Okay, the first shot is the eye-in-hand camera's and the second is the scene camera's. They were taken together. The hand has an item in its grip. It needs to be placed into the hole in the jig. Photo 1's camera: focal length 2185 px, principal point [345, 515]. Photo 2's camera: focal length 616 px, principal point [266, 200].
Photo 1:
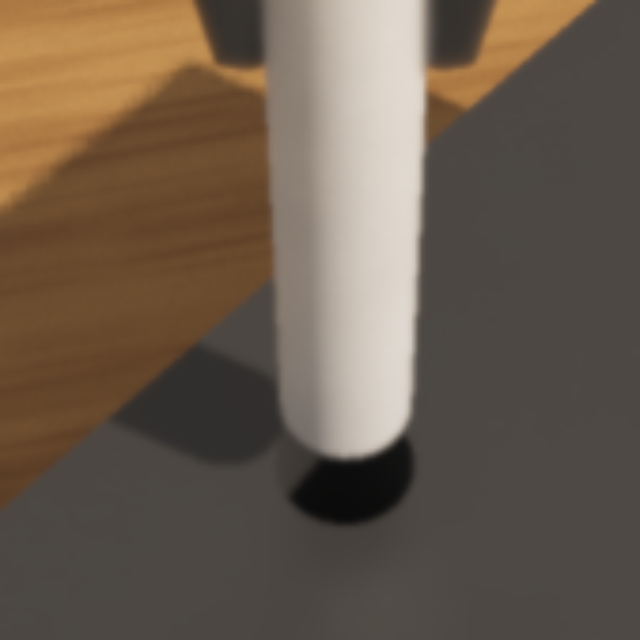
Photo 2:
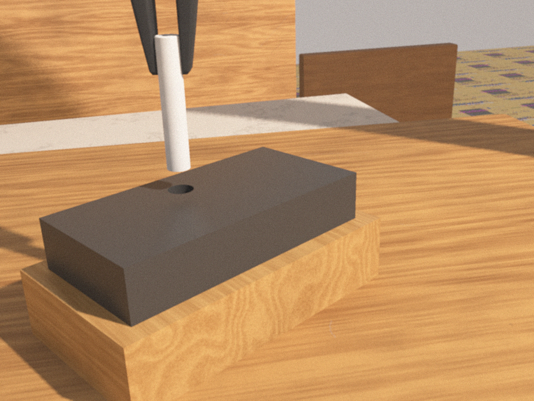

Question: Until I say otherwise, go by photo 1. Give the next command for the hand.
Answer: It's lined up and straight, so guide it straight in.
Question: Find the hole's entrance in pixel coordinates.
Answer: [345, 464]
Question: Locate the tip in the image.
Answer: [345, 401]
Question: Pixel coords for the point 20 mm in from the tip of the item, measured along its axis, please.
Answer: [345, 214]
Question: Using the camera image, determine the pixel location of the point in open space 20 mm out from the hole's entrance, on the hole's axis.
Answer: [345, 296]
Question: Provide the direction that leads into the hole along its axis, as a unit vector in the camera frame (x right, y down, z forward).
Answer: [0.00, 0.49, 0.87]
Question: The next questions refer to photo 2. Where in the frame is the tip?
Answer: [178, 167]
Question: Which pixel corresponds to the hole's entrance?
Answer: [180, 189]
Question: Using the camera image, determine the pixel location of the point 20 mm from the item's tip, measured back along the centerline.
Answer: [174, 114]
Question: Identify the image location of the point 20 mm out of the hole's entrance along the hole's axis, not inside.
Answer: [176, 137]
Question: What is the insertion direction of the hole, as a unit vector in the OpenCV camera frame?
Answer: [0.03, 0.93, 0.38]
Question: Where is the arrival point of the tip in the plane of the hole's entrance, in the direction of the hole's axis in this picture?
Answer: [180, 189]
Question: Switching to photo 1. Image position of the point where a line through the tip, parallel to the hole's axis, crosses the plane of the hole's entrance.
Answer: [345, 466]
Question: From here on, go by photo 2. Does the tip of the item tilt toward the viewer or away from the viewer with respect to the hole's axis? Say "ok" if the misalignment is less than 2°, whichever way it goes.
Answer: ok
